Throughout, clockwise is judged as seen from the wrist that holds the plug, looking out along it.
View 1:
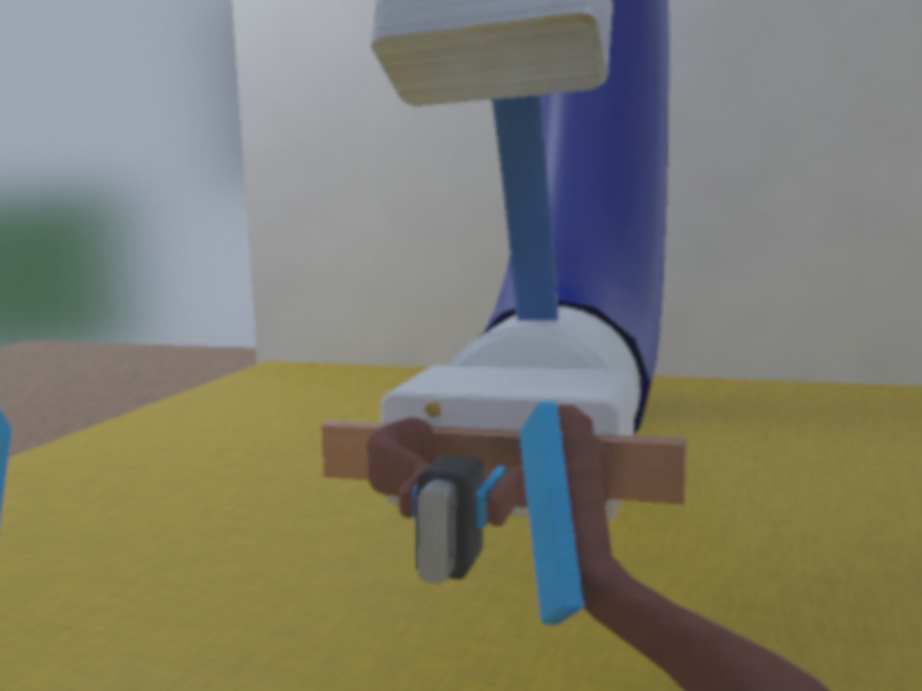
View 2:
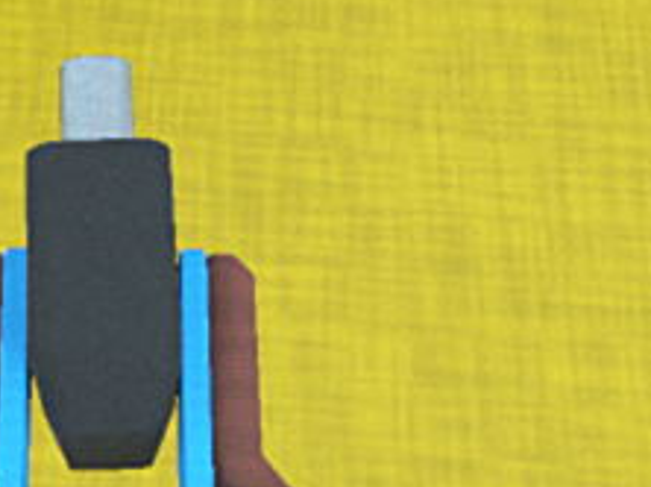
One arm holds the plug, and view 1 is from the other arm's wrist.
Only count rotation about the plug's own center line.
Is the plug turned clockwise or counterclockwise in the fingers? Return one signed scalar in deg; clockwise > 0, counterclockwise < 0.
-1.3
